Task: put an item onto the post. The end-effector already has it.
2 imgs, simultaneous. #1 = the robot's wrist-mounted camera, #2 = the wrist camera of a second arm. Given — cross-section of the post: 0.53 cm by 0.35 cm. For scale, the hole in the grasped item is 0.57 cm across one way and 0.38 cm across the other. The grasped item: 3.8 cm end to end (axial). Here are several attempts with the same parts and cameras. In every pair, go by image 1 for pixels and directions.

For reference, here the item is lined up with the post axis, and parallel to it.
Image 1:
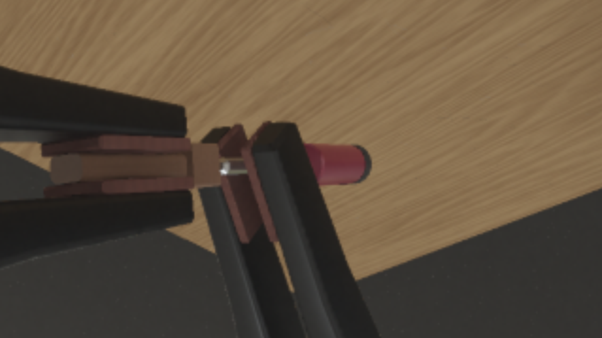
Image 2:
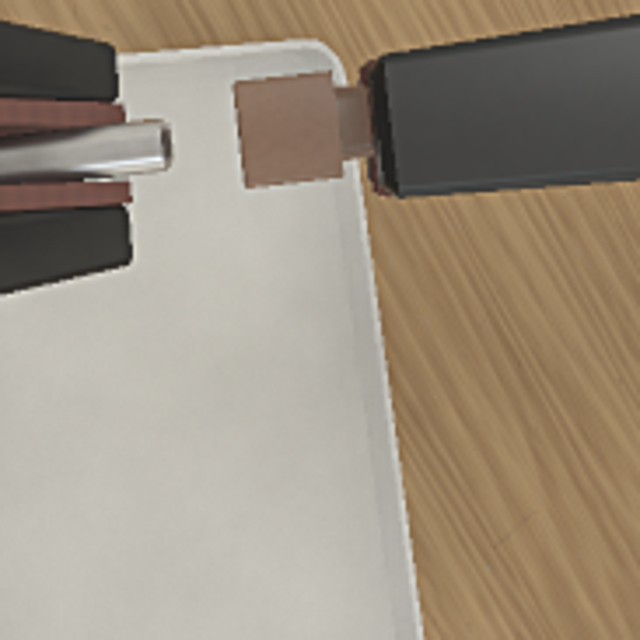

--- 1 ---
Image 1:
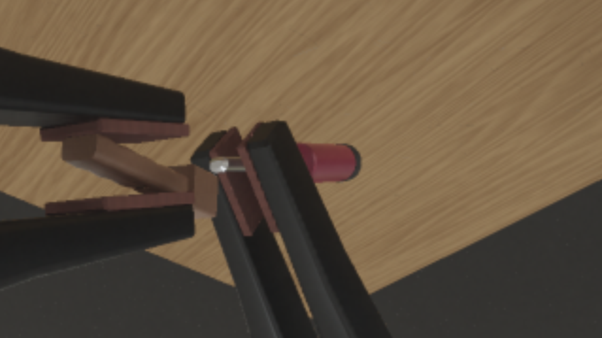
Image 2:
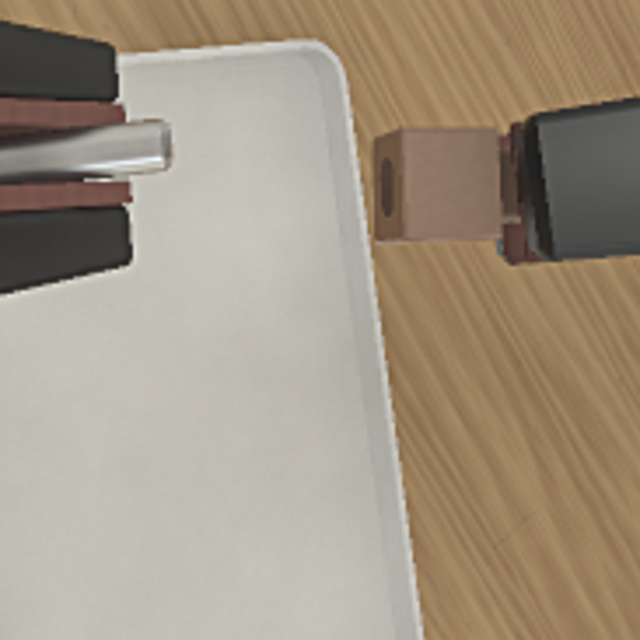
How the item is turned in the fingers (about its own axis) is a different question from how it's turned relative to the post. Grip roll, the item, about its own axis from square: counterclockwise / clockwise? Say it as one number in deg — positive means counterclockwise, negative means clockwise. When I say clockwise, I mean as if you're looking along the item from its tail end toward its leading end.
-1
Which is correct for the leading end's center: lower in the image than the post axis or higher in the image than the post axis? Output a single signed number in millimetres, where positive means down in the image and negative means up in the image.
+7.2
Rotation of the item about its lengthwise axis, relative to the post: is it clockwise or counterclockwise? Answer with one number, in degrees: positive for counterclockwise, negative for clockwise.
-5
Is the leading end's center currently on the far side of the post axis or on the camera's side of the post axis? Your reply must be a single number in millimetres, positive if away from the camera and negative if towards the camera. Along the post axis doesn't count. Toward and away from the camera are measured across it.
-7.6
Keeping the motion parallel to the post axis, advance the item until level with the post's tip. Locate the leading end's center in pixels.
[245, 194]

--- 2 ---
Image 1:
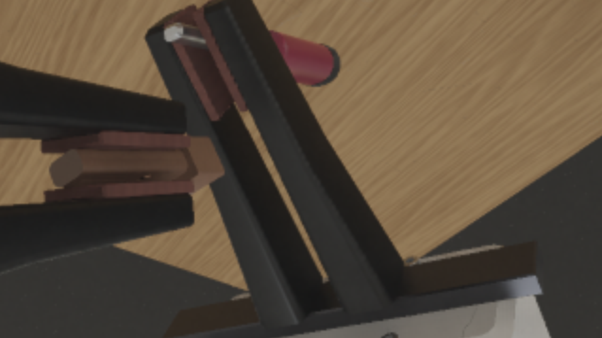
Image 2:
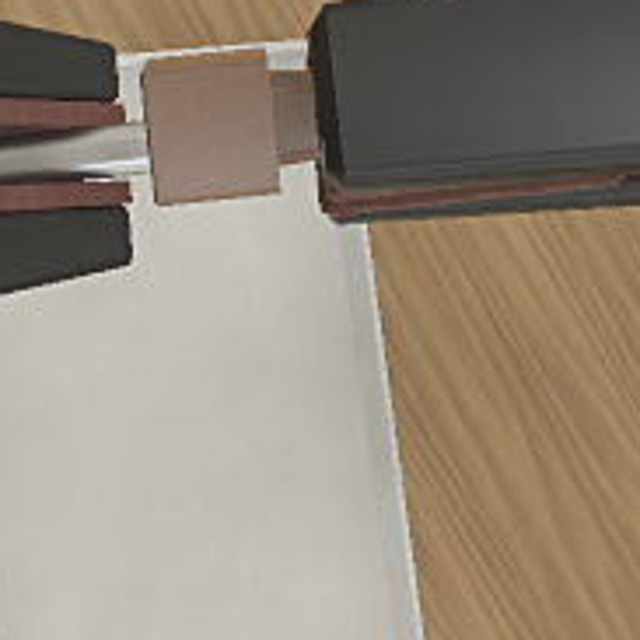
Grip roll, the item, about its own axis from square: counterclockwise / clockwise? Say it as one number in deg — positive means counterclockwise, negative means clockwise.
+22
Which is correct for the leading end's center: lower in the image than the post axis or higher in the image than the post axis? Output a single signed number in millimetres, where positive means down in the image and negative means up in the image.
+27.5
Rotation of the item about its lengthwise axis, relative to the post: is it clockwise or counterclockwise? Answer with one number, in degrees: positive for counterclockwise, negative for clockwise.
+12
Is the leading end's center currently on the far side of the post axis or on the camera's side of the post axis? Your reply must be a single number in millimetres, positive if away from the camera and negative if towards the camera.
-11.1
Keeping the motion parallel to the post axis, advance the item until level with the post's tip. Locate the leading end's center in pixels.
[199, 166]

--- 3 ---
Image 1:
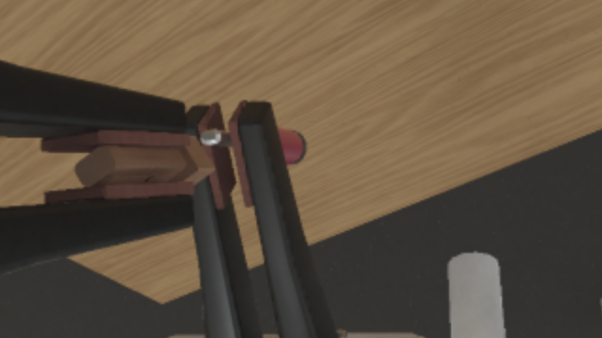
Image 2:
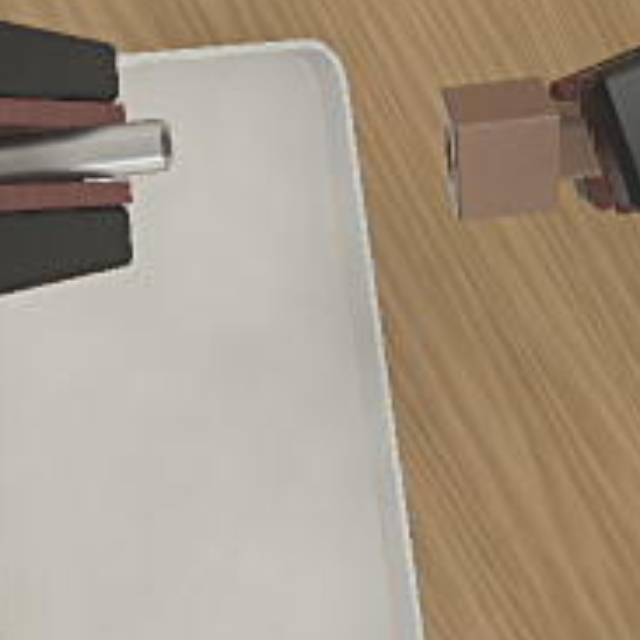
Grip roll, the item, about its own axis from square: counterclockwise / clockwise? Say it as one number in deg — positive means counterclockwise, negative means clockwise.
+29
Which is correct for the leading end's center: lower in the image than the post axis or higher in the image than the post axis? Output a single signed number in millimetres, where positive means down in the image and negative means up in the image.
+7.1
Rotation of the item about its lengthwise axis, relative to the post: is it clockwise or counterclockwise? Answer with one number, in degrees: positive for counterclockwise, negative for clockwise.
+29
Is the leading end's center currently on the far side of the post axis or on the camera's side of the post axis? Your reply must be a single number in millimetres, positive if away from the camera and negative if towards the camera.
-5.6
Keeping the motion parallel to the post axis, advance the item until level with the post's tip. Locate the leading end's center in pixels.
[228, 167]
